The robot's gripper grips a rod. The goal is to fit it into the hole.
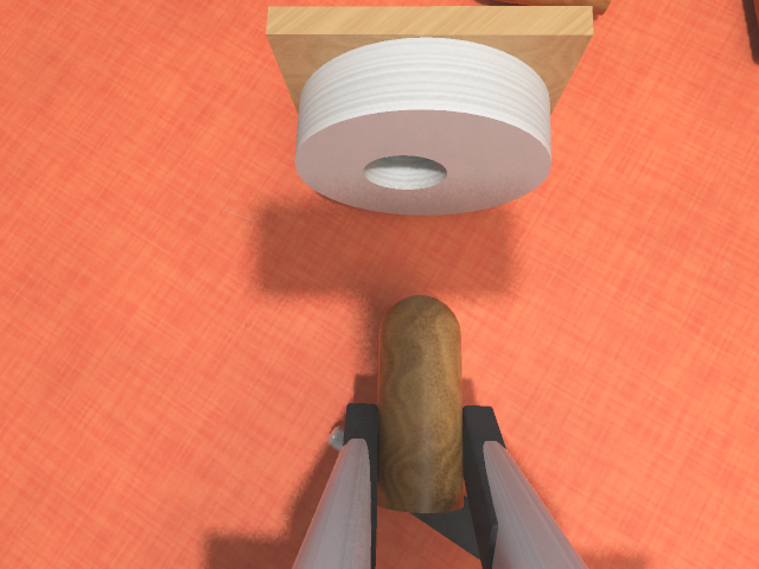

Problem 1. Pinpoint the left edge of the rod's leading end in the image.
(411, 296)

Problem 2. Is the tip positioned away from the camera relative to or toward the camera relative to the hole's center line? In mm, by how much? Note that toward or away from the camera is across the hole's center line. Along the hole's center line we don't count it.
Away, 3.7 mm

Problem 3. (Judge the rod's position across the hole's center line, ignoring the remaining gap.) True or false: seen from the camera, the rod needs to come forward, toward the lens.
True

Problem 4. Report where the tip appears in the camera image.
(419, 296)

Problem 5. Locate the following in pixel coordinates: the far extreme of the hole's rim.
(405, 189)

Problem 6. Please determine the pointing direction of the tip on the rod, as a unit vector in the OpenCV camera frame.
[0.02, -0.98, 0.22]

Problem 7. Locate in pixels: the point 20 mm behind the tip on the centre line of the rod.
(419, 376)

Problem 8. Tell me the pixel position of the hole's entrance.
(405, 173)

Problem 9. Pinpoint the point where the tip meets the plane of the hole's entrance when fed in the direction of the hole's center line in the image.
(423, 179)

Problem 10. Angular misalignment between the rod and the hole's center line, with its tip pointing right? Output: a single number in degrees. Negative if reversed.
-1
